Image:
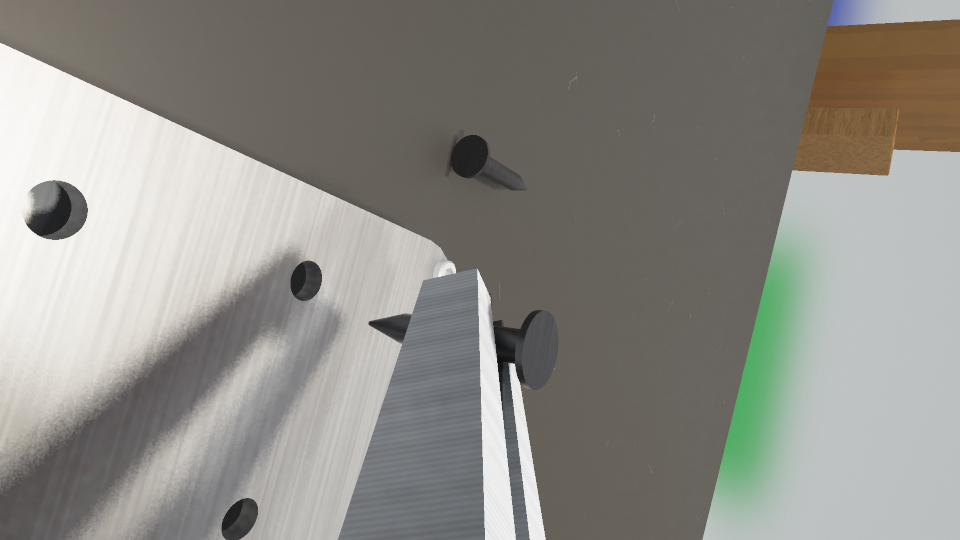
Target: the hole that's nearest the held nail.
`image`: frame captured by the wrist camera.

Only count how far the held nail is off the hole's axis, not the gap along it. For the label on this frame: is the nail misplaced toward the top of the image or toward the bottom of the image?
Bottom
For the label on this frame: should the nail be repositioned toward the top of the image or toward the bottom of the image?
Top
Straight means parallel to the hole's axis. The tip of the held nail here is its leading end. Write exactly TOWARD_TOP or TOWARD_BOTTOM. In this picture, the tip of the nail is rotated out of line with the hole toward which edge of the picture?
TOWARD_BOTTOM
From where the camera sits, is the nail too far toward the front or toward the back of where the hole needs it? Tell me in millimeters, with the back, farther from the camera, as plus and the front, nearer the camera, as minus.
+4 mm
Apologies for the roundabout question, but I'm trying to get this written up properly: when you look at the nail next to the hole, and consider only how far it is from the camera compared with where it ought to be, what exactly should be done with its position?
Move it closer to the camera
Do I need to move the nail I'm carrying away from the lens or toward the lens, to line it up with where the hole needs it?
I need to move it toward the lens.
